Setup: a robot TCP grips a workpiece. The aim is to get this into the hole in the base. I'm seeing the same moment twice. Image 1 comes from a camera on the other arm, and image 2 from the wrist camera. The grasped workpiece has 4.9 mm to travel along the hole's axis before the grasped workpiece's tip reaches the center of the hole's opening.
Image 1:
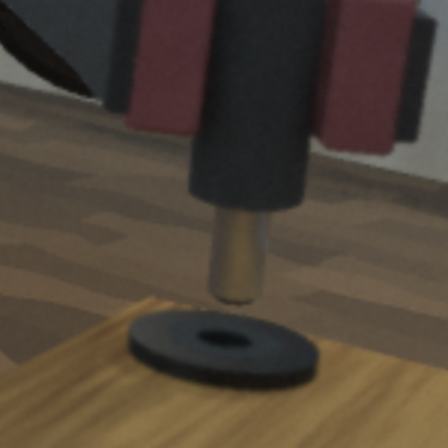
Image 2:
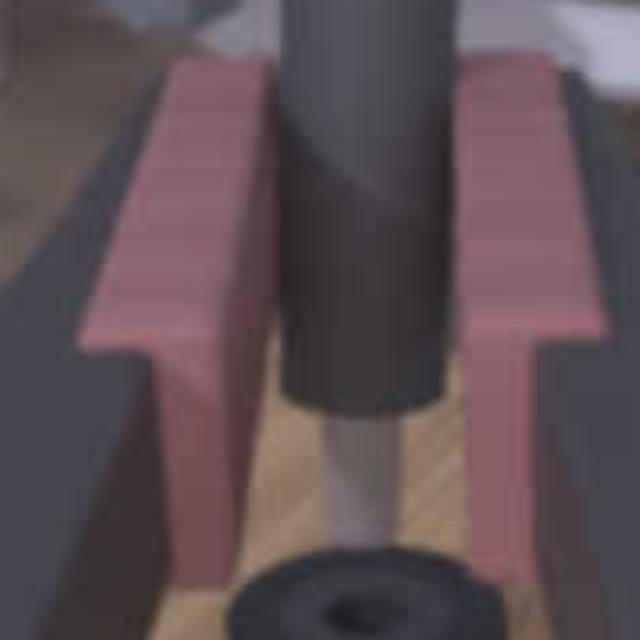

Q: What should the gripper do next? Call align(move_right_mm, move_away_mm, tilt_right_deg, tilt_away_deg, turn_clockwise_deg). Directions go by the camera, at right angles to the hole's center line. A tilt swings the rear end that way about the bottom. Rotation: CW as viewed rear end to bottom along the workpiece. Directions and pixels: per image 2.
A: align(0.0, -1.6, -3, -5, 0)
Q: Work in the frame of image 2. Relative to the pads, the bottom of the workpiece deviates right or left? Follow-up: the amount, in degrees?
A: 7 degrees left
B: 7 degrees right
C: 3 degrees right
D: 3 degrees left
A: D
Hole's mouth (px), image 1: [224, 339]
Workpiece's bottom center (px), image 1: [233, 298]
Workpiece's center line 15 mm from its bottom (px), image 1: [249, 153]
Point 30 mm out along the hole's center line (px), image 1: [266, 44]
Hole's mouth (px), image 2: [365, 614]
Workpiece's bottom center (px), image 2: [361, 540]
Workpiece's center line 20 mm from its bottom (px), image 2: [364, 257]
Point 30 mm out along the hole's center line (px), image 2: [345, 201]
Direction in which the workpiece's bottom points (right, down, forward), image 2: [-0.04, 0.97, 0.24]
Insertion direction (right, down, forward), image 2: [0.00, 0.94, 0.33]
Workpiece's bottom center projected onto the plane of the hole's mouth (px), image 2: [364, 601]
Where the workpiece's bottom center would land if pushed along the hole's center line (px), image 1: [227, 344]
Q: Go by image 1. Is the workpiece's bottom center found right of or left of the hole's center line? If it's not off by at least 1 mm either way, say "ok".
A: ok
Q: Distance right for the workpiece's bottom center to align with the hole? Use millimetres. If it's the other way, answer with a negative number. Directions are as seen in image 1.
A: -0.4
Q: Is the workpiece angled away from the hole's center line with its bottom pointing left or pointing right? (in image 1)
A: Right
